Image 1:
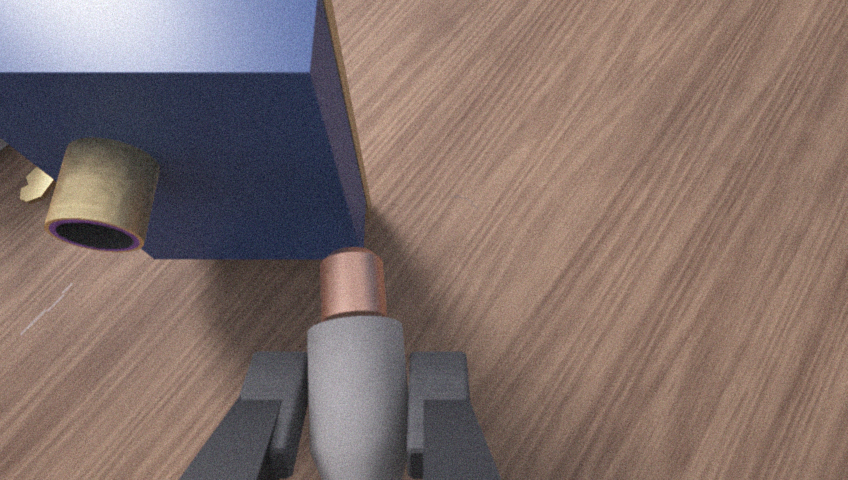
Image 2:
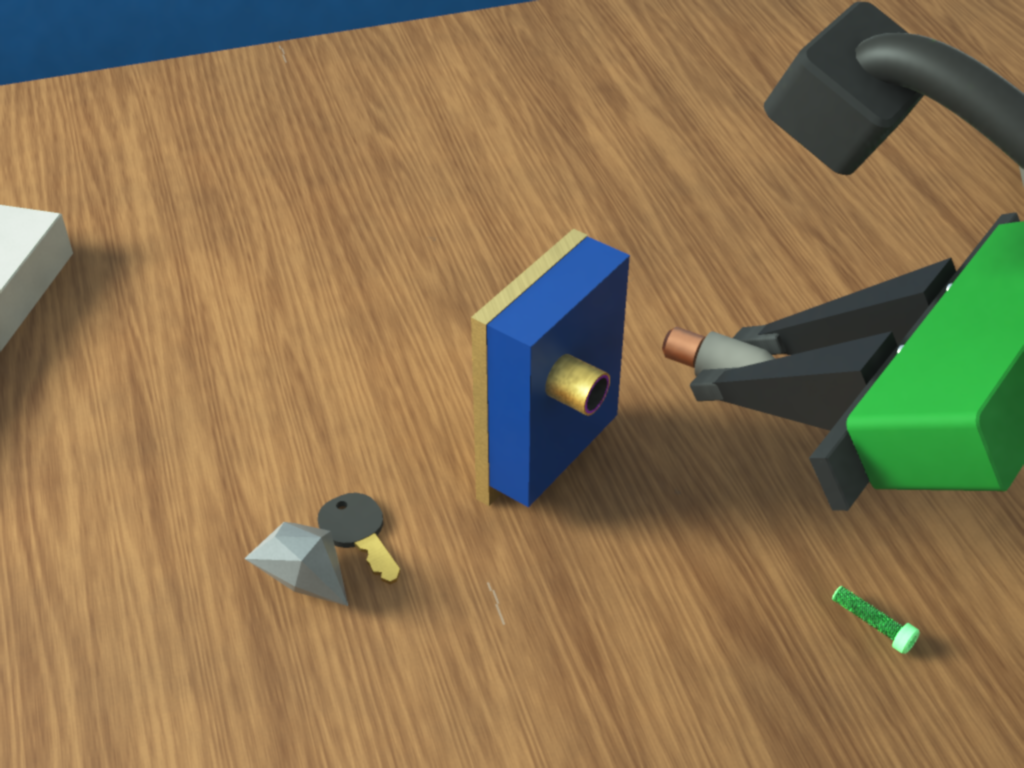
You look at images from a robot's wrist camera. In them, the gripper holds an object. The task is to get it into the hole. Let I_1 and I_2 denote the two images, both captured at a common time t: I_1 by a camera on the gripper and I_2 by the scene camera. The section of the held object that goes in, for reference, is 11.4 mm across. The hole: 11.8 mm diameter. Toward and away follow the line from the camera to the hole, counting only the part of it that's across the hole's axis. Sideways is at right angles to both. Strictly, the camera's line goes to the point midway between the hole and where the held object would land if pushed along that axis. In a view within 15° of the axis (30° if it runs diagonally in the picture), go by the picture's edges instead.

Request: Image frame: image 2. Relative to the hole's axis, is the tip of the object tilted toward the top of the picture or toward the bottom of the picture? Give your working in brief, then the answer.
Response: Tip at (667, 340)
20 mm back along its center line: (721, 359)
If it were straight, that would be at (718, 364)
The difference has a component of 5.5 px toward the top of the picture
At about 2.98 px/mm, that's 5.5 / 2.98 = 1.8 mm
Its rear end leans asin(1.8 / 20) = 5° that way, so its tip points toward the bottom of the picture
Answer: down
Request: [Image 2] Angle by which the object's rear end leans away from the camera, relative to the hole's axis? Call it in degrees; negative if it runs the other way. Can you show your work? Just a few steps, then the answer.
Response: If it were straight, the object would be seen about 70° from end-on
It's seen about 73° from end-on
Its rear end leans 73 - 70 = 3° further from the camera, so its tip points nearer to the camera
Answer: 3
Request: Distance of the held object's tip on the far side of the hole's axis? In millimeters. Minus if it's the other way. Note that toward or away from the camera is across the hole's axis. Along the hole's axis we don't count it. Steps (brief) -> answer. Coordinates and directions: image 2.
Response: Image 2: tip at (667, 340), hole at (597, 394)
Image 1: tip at (351, 255), hole at (95, 236)
Let g be the gap along the axis, d the offset away from image 2's camera, and s the offset downward in image 2
s ≈ -26.0 mm
In image 2 it looks 13.2 mm out along the axis: 0.93 g + 0.37 d + 0.01 s = 13.2
In image 1 it looks 40.2 mm across the axis (right is positive): 0.97 d - 0.24 s = 40.2
Solving: g = 0.5 mm, d = 35.0 mm
Answer: 35.0
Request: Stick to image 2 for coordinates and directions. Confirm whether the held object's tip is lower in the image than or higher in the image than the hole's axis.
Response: higher
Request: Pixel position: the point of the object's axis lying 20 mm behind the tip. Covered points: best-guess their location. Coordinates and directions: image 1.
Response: (357, 364)
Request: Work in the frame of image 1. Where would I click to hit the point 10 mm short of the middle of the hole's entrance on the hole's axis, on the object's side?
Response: (81, 292)
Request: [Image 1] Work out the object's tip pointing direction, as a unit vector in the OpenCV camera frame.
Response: [-0.11, -0.91, 0.40]
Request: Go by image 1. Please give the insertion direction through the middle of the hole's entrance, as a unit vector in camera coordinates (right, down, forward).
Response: [0.00, -0.92, 0.39]
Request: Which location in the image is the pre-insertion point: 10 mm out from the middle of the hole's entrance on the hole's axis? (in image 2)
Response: (623, 407)
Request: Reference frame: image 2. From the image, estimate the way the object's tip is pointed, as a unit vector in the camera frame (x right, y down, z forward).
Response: [-0.86, -0.34, 0.38]
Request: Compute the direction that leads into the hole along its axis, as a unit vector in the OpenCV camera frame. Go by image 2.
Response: [-0.80, -0.41, 0.43]
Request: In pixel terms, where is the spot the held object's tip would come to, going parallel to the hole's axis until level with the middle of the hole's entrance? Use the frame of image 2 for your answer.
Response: (665, 340)
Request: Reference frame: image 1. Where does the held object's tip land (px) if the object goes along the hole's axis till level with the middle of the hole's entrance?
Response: (351, 252)
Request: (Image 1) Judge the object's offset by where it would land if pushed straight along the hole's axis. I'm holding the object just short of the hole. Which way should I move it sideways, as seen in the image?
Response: Left.
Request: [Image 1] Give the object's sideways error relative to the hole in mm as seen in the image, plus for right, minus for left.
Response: +42.7 mm
